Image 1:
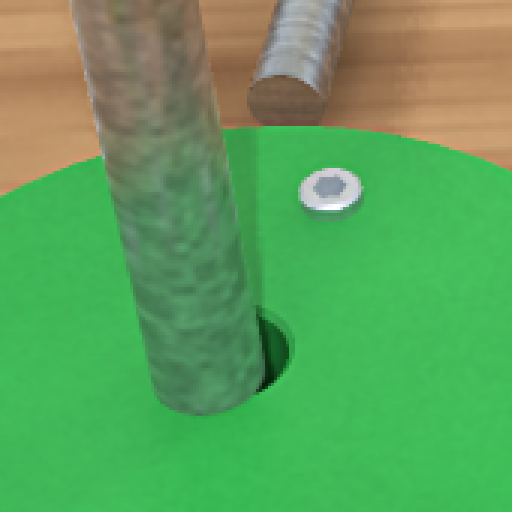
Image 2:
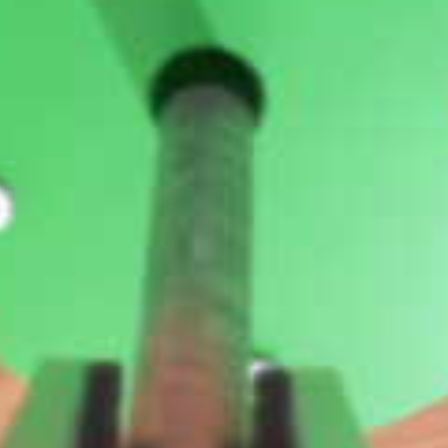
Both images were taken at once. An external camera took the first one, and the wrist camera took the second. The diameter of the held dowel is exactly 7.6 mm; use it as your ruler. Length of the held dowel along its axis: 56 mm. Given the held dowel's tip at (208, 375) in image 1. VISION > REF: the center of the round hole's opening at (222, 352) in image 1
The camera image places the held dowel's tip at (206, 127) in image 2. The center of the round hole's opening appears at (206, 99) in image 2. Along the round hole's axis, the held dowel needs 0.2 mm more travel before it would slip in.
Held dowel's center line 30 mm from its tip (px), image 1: (140, 30)
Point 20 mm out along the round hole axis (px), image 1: (183, 130)
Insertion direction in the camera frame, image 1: [-0.01, 0.76, 0.65]
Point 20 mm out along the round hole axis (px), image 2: (202, 232)
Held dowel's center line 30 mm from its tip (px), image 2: (193, 348)
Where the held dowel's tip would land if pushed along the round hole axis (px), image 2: (207, 126)
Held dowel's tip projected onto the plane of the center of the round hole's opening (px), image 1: (209, 377)

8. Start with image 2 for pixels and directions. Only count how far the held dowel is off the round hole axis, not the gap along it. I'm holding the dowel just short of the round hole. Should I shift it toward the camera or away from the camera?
I should shift it toward the camera.

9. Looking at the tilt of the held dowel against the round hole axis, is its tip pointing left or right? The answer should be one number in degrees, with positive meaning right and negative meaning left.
1

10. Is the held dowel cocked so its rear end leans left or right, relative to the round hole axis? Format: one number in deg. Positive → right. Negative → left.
-1
